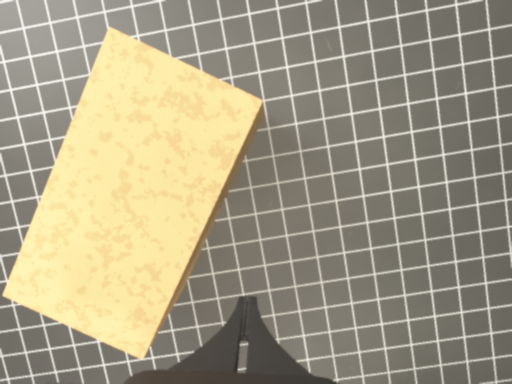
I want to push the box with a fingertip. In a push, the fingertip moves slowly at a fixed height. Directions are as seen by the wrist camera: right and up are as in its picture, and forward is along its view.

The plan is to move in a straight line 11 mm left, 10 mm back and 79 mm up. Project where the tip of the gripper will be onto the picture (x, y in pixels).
(223, 124)

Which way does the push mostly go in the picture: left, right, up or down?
up

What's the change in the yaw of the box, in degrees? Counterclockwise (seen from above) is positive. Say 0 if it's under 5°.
15

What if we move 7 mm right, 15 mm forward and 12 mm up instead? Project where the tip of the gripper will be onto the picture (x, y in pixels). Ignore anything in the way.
(262, 266)

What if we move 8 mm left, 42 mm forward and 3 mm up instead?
(234, 273)

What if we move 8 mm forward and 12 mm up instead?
(248, 269)
